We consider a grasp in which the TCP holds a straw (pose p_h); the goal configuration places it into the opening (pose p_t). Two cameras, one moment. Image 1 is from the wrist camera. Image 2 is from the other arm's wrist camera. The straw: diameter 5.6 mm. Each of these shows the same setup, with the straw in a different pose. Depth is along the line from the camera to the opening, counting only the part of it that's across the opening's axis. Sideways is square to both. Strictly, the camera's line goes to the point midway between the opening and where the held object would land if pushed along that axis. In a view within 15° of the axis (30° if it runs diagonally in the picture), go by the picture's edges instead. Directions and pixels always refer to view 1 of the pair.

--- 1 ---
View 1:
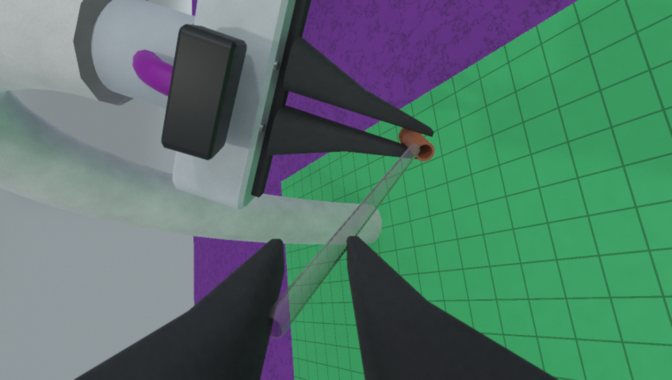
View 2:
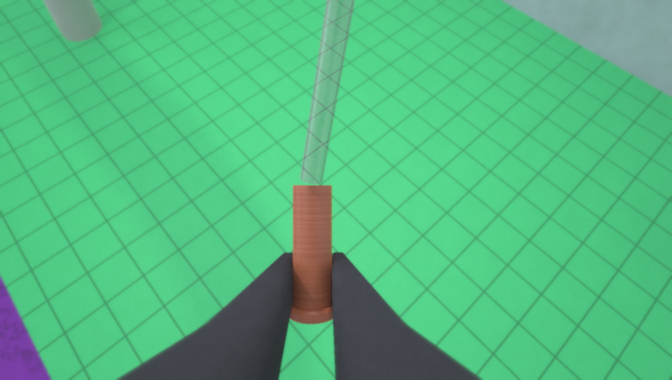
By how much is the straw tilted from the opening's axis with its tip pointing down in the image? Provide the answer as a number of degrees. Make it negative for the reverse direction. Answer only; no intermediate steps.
-2
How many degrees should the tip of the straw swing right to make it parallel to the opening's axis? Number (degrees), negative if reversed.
-26
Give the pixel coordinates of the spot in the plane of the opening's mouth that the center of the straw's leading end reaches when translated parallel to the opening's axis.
(413, 148)
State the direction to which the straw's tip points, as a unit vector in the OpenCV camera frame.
[0.41, -0.38, 0.83]

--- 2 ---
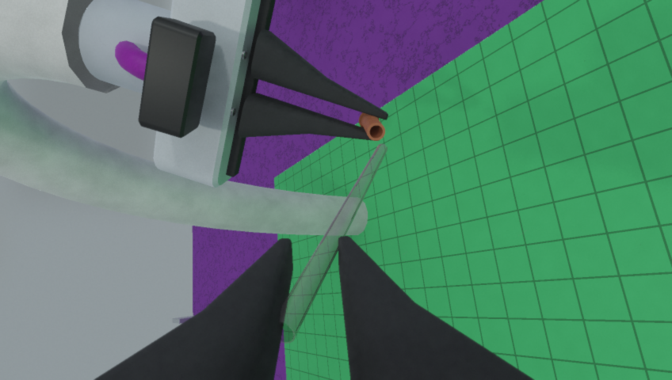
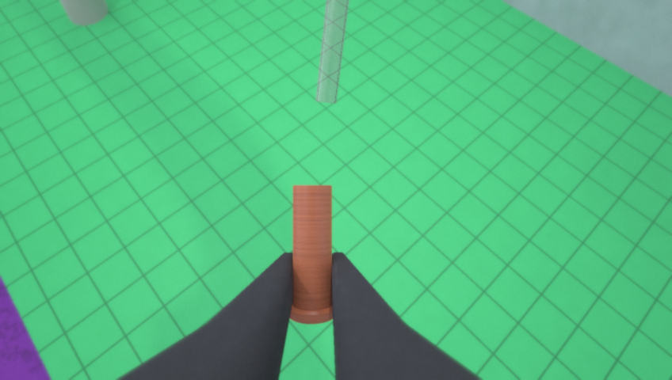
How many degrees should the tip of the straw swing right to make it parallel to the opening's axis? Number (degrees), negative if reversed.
-16
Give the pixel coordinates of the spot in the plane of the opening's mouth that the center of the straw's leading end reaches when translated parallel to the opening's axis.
(376, 138)
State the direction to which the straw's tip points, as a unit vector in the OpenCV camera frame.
[0.27, -0.39, 0.88]

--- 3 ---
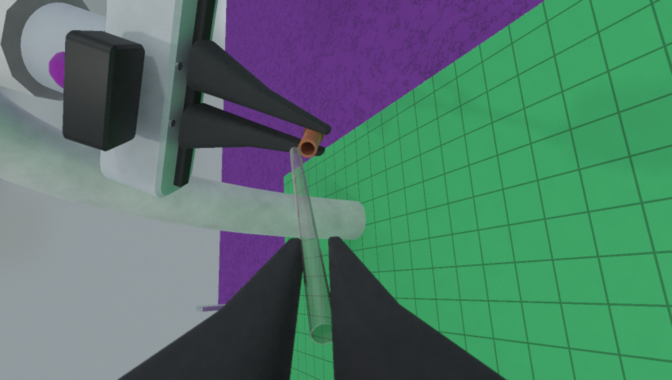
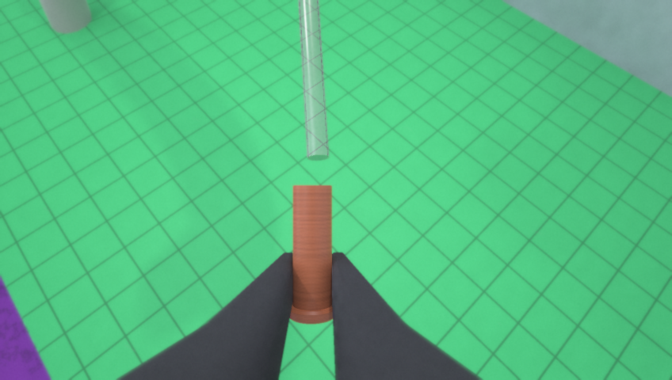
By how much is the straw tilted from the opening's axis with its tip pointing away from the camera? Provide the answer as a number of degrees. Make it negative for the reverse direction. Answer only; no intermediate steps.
5
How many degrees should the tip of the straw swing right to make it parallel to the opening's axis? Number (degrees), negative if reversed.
10
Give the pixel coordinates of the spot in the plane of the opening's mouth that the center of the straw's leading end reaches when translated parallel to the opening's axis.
(297, 148)
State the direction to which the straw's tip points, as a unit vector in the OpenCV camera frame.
[-0.15, -0.37, 0.92]

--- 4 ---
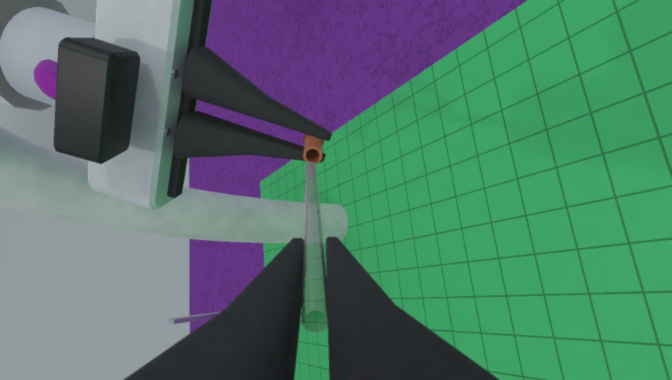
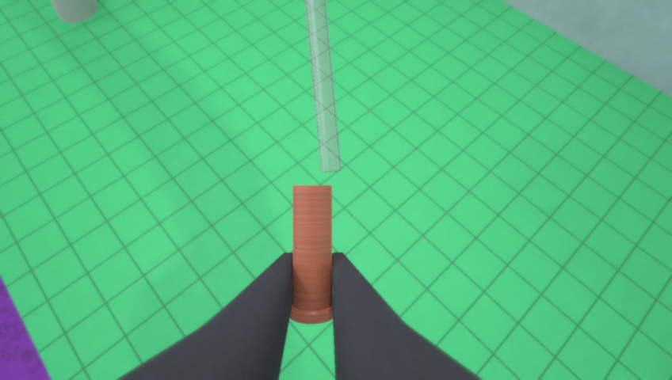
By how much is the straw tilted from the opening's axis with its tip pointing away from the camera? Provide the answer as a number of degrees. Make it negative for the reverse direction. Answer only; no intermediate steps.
5
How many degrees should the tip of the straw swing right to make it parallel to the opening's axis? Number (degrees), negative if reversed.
1
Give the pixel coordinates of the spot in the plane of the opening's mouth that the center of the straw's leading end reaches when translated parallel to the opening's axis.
(311, 164)
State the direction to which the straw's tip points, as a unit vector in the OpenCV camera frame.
[-0.07, -0.30, 0.95]

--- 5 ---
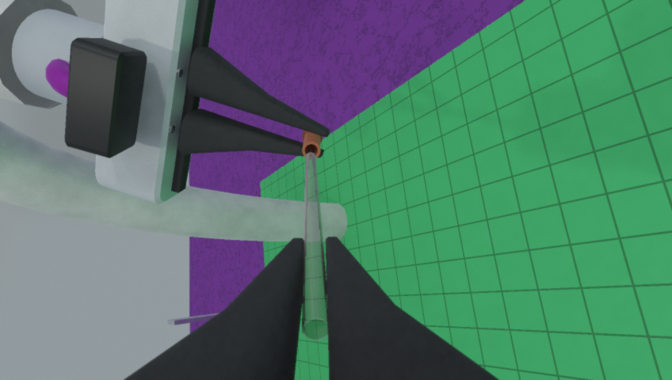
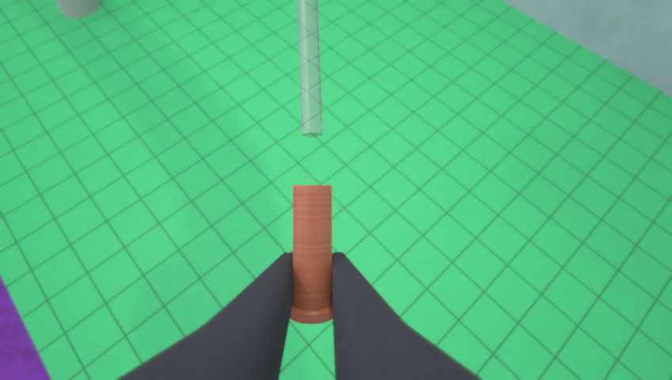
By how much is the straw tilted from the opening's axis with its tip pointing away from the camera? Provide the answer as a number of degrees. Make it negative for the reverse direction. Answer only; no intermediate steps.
2
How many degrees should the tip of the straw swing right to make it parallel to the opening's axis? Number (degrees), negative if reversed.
2
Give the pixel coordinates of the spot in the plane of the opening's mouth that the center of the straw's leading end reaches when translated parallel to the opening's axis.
(311, 150)
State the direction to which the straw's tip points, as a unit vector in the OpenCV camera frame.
[-0.07, -0.35, 0.94]
